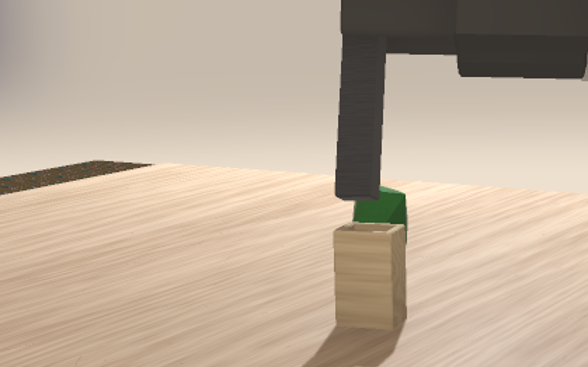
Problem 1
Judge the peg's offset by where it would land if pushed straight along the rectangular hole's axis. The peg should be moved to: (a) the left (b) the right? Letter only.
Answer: b
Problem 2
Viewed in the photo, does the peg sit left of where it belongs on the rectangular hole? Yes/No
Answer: Yes
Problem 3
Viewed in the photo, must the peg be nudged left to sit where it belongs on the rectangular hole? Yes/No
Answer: No
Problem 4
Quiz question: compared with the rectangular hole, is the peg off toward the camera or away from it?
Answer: Away from it
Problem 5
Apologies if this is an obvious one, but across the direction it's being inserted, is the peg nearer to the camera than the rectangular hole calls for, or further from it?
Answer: further
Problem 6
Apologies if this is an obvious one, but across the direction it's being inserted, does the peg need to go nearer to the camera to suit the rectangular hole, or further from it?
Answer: nearer
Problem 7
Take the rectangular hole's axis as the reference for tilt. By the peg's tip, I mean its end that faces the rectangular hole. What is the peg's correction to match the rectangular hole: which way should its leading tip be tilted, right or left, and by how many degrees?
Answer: Right, 4 degrees
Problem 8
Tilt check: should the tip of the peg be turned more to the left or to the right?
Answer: right
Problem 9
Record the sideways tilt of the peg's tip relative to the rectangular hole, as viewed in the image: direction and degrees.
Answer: Left, 4°
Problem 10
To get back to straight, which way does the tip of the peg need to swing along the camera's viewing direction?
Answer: Away from the camera
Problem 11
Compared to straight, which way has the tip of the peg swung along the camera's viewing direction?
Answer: Toward the camera
